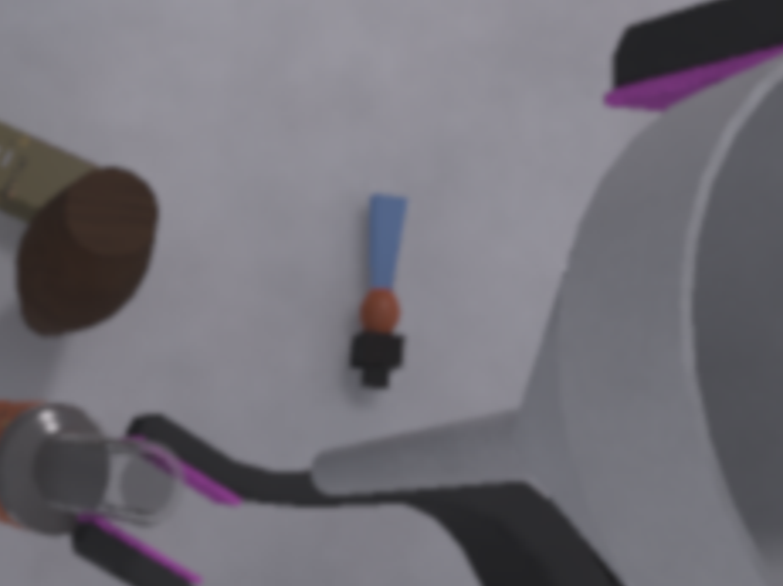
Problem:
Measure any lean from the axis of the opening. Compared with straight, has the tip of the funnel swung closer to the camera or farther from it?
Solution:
farther

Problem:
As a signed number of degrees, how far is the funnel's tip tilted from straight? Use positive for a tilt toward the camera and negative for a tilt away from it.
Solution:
-8°

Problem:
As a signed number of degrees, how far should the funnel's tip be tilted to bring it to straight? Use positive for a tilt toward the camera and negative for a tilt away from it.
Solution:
+8°

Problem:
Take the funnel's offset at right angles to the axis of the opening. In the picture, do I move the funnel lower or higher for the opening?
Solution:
Move it lower in the picture.

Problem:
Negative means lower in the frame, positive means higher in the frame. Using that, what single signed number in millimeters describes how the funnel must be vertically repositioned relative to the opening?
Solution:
-5.2 mm

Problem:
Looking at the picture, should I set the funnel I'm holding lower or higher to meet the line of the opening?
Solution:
lower

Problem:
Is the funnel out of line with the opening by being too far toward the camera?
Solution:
No

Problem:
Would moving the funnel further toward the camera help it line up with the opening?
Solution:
Yes

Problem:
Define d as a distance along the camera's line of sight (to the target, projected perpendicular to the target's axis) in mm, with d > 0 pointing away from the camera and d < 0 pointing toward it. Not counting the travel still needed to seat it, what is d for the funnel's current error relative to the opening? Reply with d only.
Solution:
1.9

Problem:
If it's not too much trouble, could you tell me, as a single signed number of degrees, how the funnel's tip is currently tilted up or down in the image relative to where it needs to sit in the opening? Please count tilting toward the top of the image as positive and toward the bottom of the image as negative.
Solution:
-8°

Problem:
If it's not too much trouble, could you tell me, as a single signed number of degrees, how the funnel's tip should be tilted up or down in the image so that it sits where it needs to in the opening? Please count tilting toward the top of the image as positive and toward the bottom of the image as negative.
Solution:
+8°
